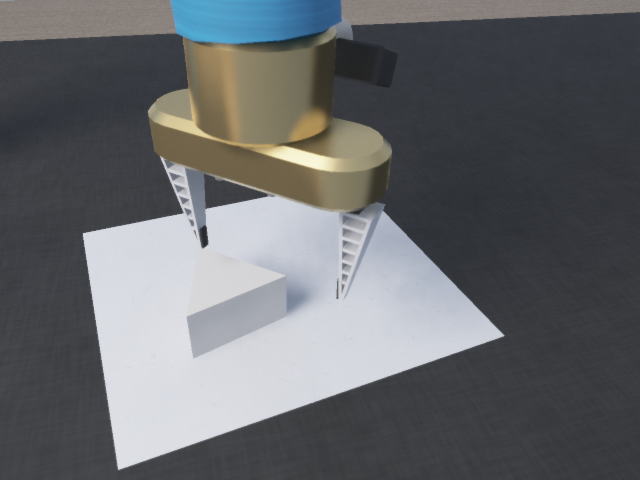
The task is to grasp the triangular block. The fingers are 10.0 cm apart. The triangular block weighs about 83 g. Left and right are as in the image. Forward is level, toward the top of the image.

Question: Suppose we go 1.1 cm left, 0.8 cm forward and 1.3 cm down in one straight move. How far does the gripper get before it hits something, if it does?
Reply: All the way
